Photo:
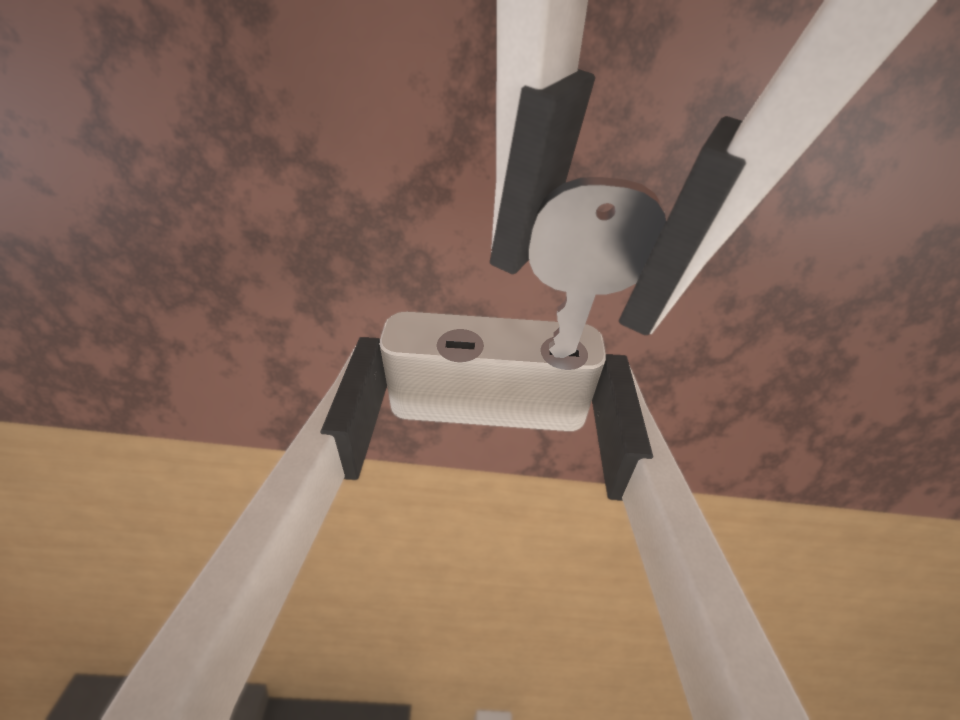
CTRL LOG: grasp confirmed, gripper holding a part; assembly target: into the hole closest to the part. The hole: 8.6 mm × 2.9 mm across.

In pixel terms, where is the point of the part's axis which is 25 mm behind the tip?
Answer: x=579, y=288
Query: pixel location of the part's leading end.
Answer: x=558, y=354
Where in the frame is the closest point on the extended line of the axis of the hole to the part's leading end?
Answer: x=565, y=348
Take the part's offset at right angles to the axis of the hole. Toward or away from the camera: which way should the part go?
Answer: Away from the camera
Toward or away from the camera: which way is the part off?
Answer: Toward the camera
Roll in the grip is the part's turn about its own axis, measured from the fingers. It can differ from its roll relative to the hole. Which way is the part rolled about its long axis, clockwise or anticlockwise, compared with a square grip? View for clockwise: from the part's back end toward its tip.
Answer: Anticlockwise
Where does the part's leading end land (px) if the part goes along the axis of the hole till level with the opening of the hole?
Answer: x=558, y=358
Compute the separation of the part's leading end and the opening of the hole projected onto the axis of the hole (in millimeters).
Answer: 2
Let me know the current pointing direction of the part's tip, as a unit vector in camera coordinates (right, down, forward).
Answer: [-0.07, 0.63, 0.77]
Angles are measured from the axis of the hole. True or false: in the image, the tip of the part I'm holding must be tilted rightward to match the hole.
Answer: True
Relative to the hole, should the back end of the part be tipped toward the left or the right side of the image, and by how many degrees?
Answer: Toward the left side, 3.2 degrees
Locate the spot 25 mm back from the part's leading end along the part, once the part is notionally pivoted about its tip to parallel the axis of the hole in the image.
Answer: x=574, y=283
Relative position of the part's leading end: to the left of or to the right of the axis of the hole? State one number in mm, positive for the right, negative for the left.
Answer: -1
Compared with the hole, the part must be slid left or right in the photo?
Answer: Right
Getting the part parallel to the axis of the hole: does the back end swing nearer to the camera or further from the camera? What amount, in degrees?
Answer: 3.5 deg further
